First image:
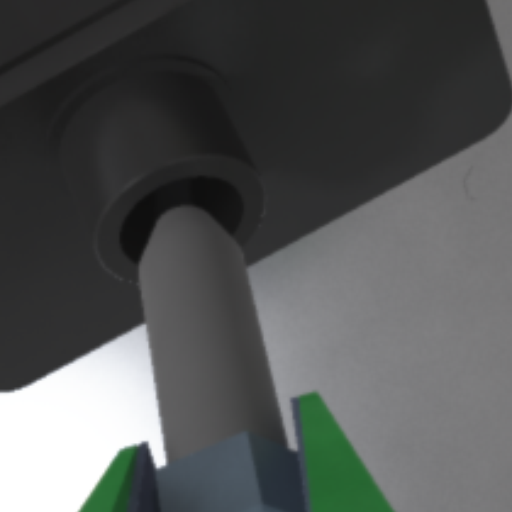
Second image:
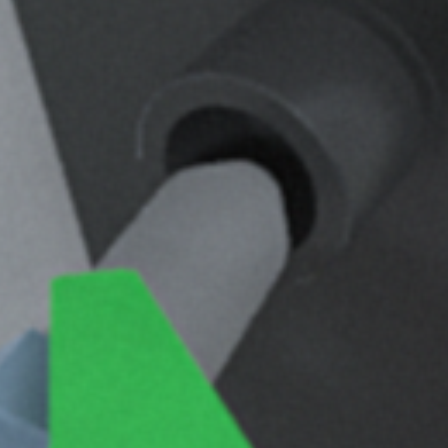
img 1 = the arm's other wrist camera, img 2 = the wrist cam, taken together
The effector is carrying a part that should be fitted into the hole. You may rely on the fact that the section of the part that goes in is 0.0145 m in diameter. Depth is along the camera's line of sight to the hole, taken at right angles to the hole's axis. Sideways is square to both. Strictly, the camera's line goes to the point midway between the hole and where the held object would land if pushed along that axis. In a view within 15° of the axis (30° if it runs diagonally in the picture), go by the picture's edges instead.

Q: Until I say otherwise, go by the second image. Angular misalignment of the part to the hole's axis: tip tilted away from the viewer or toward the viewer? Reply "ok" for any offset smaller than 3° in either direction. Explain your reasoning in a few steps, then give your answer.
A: If it were straight, the part would be seen about 45° from end-on
It's seen about 30° from end-on
Its rear end leans 45 - 30 = 15° toward the viewer, so its tip points away from the viewer
Answer: away
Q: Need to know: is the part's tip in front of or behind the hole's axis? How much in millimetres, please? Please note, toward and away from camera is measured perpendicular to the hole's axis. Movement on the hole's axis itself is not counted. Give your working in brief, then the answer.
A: The second image: tip at (242, 198), hole at (238, 182)
The first image: tip at (184, 230), hole at (182, 224)
Let g be the gap along the axis, d the offset away from the second image's camera, and s the offset to the right in the second image
s ≈ 1.4 mm
In the second image it looks 0.9 mm out along the axis: 0.7 g + 0.72 d = 0.9
In the first image it looks -0.1 mm across the axis (right is positive): 0.74 d + 0.67 s = -0.1
Solving: g = 2.7 mm, d = -1.4 mm
Answer: 1.4 mm in front
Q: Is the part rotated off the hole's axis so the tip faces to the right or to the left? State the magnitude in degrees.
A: 4° left
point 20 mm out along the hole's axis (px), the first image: (229, 328)
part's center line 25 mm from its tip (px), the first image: (207, 350)
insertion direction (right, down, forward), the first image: [-0.34, -0.72, 0.61]
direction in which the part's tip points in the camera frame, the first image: [-0.14, -0.63, 0.77]
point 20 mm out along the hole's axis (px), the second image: (140, 283)
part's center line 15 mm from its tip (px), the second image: (198, 260)
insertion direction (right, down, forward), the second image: [0.58, -0.41, 0.70]
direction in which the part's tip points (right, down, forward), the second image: [0.41, -0.28, 0.87]
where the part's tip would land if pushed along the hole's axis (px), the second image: (254, 185)
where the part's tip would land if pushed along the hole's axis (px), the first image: (178, 216)
